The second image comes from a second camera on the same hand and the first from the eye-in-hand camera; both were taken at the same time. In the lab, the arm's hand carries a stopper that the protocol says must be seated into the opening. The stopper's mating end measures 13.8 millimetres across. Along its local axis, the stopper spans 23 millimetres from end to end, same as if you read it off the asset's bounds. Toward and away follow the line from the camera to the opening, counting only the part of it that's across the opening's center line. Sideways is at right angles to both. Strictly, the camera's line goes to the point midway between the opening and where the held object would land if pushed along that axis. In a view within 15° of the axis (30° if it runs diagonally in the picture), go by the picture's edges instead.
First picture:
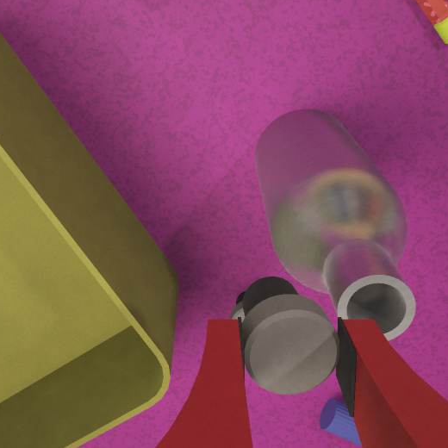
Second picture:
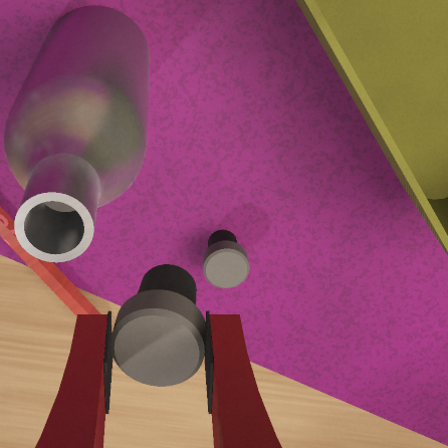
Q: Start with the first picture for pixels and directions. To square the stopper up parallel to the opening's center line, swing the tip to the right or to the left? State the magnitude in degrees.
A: right, 6°
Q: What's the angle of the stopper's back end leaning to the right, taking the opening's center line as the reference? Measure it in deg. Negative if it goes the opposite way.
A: 6
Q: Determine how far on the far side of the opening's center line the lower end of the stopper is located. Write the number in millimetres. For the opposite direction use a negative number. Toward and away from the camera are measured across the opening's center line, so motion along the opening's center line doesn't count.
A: -16.8
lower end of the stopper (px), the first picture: (270, 301)
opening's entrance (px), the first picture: (376, 309)
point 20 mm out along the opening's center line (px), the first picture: (396, 352)
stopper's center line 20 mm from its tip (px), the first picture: (289, 347)
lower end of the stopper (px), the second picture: (168, 288)
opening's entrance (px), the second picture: (54, 228)
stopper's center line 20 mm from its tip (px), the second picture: (158, 341)
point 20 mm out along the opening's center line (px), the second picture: (43, 272)
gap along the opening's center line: 12.7 mm
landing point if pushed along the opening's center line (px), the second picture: (168, 259)
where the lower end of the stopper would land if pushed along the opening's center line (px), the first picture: (265, 277)
